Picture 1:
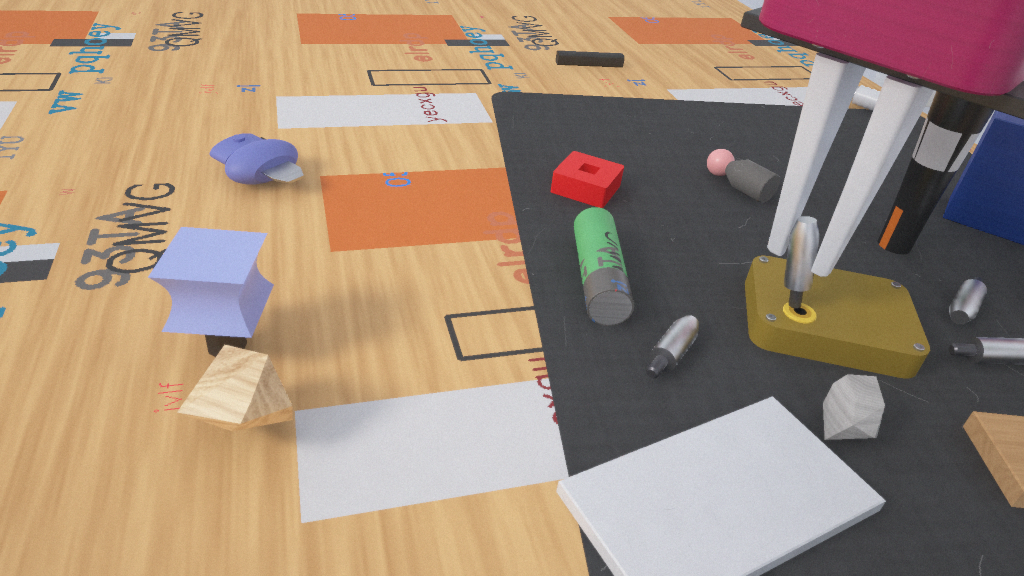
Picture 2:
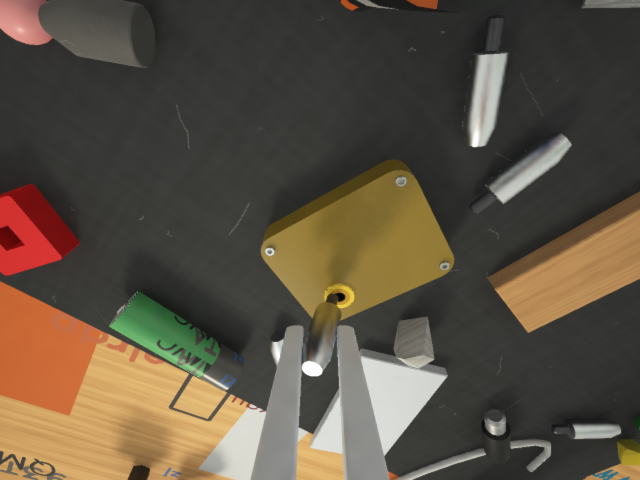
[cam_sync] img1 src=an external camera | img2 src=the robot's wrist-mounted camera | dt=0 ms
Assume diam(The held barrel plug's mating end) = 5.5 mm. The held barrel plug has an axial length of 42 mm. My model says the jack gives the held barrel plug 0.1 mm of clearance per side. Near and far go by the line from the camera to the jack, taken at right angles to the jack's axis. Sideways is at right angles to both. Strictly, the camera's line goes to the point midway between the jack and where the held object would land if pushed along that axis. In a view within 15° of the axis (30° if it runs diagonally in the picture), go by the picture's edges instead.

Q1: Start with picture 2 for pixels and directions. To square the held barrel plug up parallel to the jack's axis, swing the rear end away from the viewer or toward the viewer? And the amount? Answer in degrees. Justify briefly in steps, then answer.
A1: Tip at (332, 297)
30 mm back along its center line: (319, 344)
If it were straight, that would be at (335, 346)
The difference has a component of 1.2 px toward the viewer
At about 1.75 px/mm, that's 1.2 / 1.75 = 0.7 mm
Its rear end leans asin(0.7 / 30) = 1° that way, so its tip points away from the viewer
Answer: 1° away
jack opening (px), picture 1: (800, 311)
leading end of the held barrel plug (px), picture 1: (794, 306)
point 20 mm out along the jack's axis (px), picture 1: (815, 275)
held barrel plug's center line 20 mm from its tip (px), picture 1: (800, 266)
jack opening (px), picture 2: (339, 297)
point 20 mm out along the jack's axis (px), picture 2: (341, 327)
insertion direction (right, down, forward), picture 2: [0.00, -0.51, 0.86]
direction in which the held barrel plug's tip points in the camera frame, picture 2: [0.22, -0.49, 0.84]
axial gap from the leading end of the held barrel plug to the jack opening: 0.5 mm
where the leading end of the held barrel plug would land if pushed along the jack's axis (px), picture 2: (332, 296)
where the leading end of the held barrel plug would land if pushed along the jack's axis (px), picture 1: (794, 307)

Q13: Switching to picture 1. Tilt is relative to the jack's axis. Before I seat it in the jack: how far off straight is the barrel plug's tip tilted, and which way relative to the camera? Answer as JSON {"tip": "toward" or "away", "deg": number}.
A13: {"tip": "toward", "deg": 3}

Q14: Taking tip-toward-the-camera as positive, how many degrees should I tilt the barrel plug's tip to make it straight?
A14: -3 degrees
